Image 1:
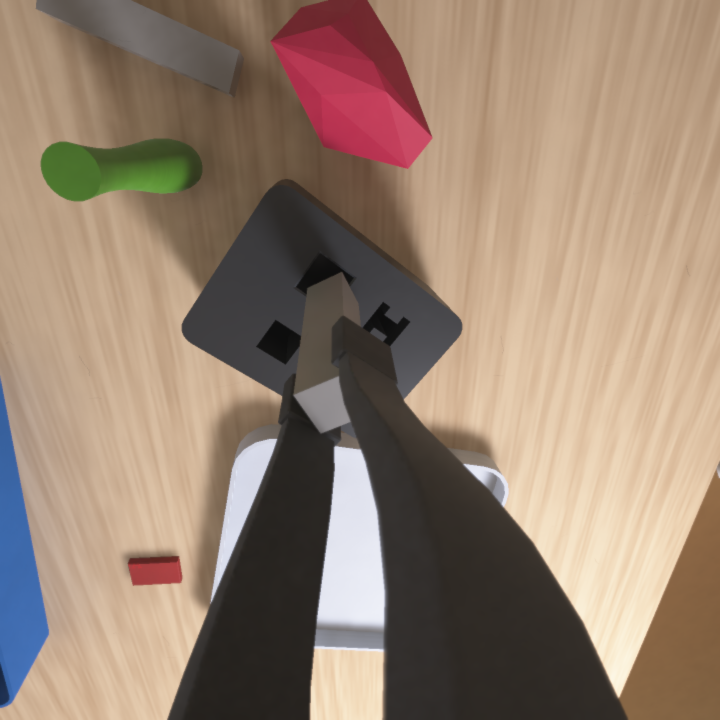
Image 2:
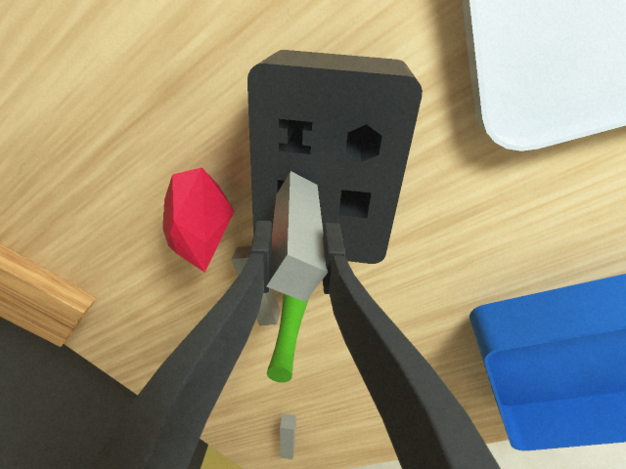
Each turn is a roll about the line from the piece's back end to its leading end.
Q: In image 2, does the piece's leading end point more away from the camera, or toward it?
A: Away
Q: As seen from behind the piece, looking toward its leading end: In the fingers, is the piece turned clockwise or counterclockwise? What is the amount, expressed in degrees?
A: Clockwise, 26°
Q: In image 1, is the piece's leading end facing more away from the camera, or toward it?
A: Away
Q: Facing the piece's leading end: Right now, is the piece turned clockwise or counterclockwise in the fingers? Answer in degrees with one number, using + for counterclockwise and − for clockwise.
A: 26
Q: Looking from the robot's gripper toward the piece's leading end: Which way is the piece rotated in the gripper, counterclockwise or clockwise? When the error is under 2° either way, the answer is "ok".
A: Clockwise
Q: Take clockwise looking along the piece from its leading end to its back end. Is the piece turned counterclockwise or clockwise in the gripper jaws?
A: Counterclockwise
